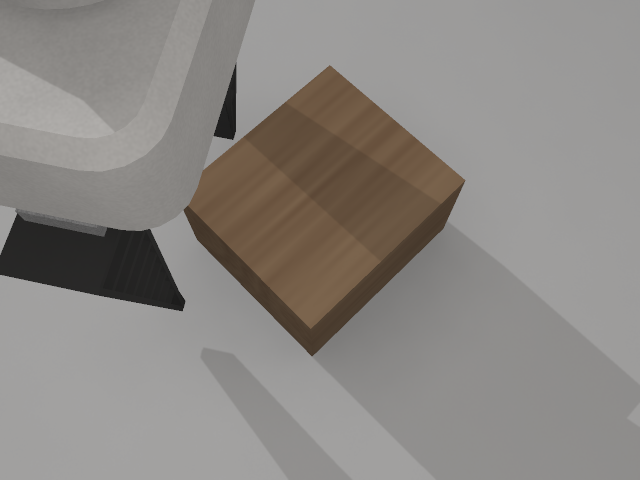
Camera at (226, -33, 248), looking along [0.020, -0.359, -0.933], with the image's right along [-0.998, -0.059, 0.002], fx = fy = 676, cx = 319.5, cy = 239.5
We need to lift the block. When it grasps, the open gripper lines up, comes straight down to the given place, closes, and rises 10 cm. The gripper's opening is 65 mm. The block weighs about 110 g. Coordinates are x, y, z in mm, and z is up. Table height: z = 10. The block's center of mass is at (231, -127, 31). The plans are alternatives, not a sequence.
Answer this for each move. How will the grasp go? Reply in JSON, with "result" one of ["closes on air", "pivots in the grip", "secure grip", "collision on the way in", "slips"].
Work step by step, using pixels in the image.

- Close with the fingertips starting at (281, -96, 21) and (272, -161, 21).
Open fingertips: (171, 297) and (219, 137)
Their height above the table: 11 mm
Way in: clear.
The fingers overlap it by 31 mm from their tips.
They meet a corner or a slope.
That's too steep for friction to hold.
Answer: {"result": "slips"}

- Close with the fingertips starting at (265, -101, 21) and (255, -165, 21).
Open fingertips: (219, 287) and (263, 129)
Their height above the table: 11 mm
Way in: clear.
The fingers overlap it by 31 mm from their tips.
They meet a corner or a slope.
That's too steep for friction to hold.
Answer: {"result": "slips"}
